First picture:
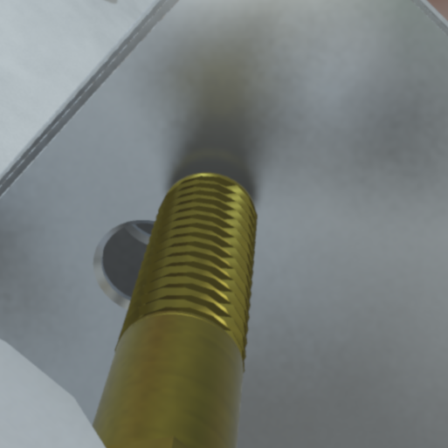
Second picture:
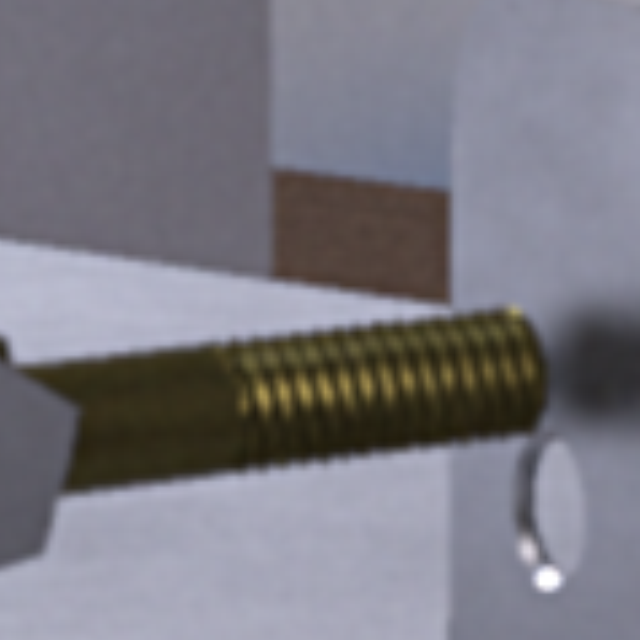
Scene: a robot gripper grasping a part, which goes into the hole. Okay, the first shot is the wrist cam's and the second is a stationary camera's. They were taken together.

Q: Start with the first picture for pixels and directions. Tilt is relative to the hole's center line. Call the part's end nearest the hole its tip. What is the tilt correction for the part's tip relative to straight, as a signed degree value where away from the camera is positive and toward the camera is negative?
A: +3°

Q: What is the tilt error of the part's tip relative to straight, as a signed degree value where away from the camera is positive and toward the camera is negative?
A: -3°

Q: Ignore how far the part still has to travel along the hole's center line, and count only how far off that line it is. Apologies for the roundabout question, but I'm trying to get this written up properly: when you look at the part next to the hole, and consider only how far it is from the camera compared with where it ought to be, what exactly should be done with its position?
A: Move it farther from the camera

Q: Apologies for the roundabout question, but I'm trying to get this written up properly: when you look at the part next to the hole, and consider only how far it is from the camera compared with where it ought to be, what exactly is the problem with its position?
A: It's too close to the camera

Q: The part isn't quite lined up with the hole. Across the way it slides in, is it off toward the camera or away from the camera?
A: toward

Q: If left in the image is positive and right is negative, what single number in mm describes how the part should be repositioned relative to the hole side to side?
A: +6.2 mm

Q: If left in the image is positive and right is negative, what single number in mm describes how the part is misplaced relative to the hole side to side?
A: -6.2 mm

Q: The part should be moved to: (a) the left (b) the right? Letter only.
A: a
